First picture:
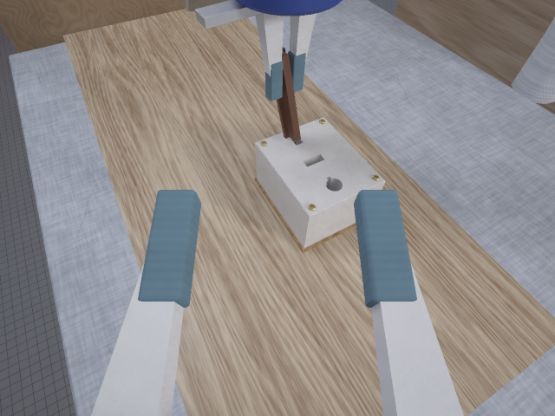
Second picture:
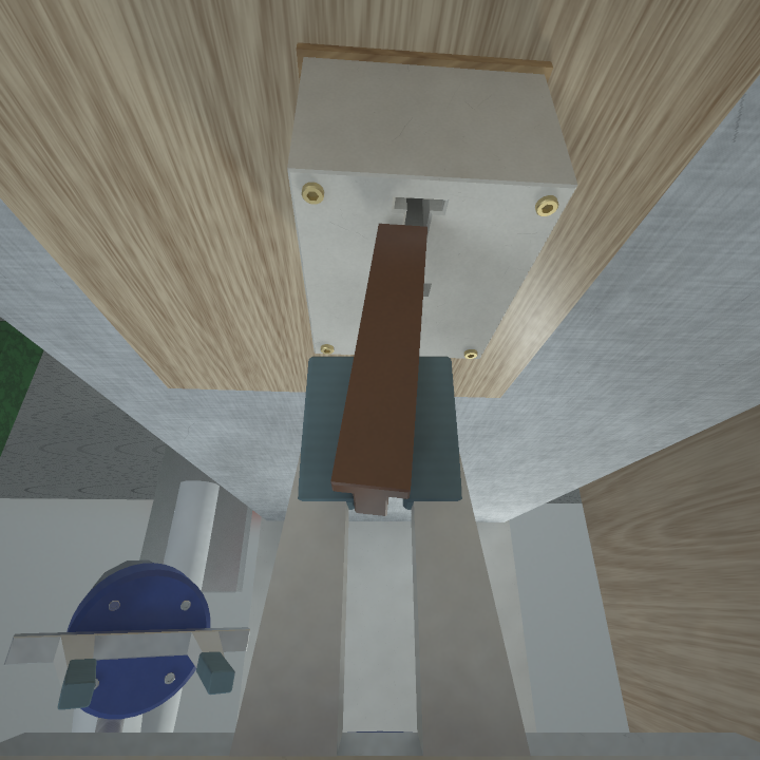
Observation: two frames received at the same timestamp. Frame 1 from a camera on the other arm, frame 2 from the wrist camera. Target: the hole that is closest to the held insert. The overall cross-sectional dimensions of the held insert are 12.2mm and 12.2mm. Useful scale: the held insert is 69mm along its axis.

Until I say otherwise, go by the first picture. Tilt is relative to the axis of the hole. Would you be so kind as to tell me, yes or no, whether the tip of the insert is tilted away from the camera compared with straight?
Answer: No

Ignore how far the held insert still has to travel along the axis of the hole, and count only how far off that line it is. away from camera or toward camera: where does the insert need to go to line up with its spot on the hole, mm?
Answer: away from camera, 4.6 mm

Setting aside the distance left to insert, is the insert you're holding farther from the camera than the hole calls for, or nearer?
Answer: Nearer

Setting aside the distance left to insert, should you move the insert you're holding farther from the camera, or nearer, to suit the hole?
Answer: Farther

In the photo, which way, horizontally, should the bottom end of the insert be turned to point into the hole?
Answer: Left

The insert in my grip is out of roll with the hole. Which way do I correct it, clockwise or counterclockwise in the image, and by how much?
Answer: Clockwise, by 4°.

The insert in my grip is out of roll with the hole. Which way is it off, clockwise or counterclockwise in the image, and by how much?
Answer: Counterclockwise, by 4°.

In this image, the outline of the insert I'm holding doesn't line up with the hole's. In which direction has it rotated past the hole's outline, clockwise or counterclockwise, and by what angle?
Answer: Counterclockwise, 4°.

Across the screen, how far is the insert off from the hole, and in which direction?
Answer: 1.4 mm to the left
